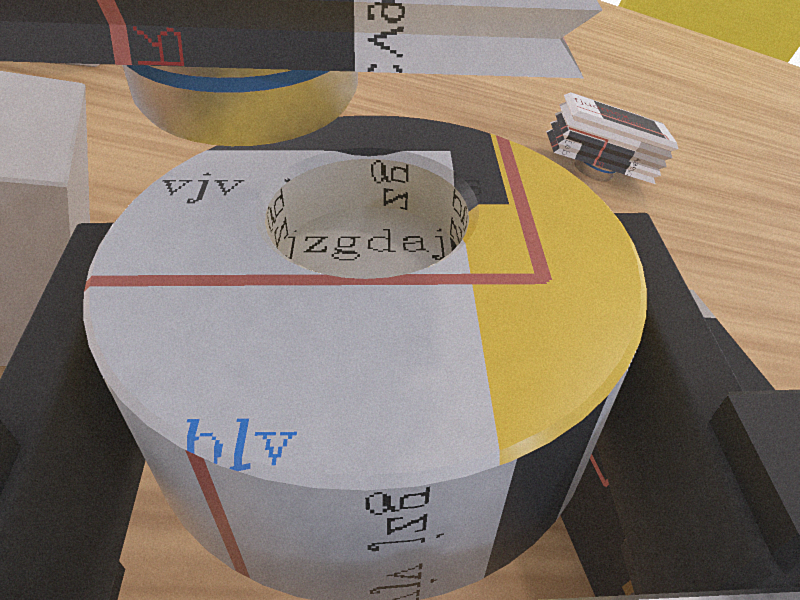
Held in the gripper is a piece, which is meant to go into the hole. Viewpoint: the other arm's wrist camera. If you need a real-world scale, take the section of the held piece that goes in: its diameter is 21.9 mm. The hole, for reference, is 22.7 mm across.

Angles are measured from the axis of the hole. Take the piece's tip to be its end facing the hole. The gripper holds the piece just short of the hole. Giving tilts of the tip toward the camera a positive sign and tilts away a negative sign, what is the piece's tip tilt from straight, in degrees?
-3°

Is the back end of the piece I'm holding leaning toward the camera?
Yes.

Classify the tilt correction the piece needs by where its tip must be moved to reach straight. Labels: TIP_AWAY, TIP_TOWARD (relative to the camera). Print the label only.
TIP_TOWARD

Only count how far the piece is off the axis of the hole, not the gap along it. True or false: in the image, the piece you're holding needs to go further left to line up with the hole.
False

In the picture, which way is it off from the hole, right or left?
left

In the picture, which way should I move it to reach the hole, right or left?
right

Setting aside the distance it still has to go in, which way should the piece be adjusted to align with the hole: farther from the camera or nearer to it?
Nearer
